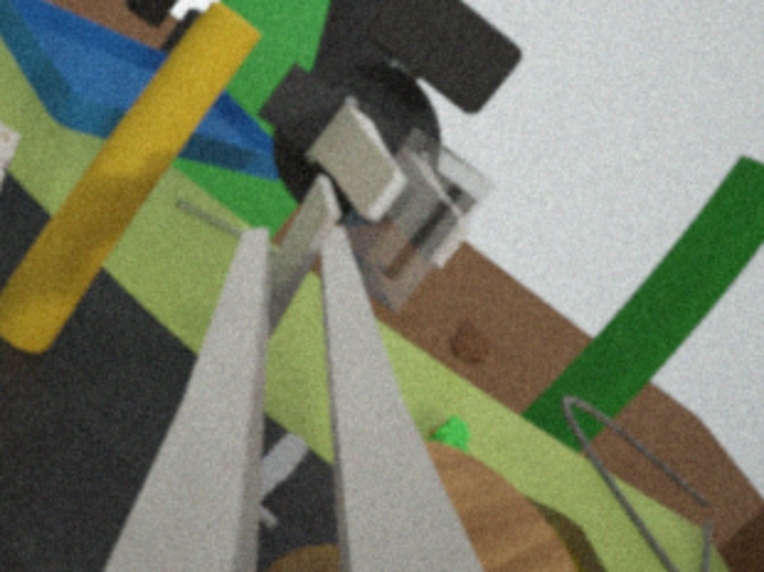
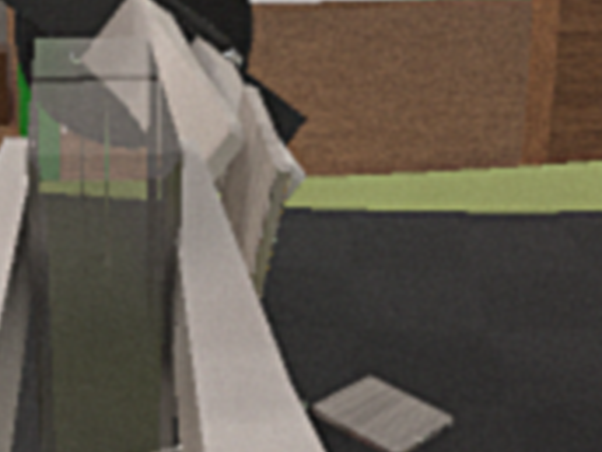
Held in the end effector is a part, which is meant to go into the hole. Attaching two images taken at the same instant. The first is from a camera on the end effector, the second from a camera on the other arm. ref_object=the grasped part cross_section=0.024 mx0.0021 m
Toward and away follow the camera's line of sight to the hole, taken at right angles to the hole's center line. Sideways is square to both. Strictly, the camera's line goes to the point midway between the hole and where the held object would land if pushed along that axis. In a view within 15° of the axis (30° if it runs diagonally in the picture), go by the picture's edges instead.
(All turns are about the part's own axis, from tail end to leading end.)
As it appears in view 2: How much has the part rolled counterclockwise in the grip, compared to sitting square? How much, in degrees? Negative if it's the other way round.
30

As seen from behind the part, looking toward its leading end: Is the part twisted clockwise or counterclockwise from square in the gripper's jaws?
Clockwise

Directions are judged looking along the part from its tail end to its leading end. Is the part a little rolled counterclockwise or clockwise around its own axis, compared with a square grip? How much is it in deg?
Clockwise, 30°
